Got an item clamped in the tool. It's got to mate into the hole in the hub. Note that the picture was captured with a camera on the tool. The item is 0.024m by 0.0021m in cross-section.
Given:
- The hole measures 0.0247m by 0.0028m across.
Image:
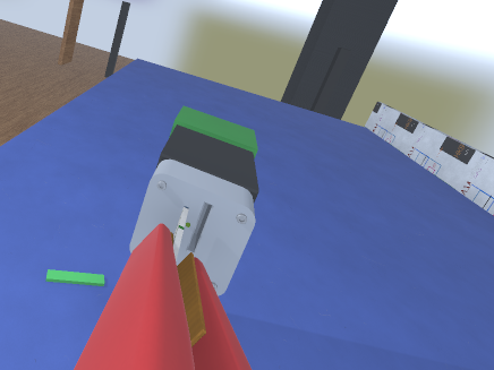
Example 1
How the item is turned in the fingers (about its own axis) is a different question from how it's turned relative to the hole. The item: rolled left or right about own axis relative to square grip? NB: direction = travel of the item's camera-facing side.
Left
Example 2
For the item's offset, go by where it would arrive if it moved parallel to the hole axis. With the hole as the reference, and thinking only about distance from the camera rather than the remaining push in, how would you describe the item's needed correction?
Closer to the camera
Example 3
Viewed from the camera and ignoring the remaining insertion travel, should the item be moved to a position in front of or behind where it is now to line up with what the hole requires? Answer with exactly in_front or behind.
in_front
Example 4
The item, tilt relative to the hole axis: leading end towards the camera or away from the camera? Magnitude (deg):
0°
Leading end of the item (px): (178, 229)
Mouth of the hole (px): (199, 229)
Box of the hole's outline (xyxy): [187, 203, 211, 253]
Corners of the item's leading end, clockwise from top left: (184, 205), (189, 207), (172, 252), (168, 250)
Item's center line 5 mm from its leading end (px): (176, 237)
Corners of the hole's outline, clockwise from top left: (205, 203), (211, 206), (193, 253), (187, 250)
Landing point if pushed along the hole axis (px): (179, 226)
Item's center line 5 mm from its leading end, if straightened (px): (176, 237)
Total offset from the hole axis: 8.5 mm
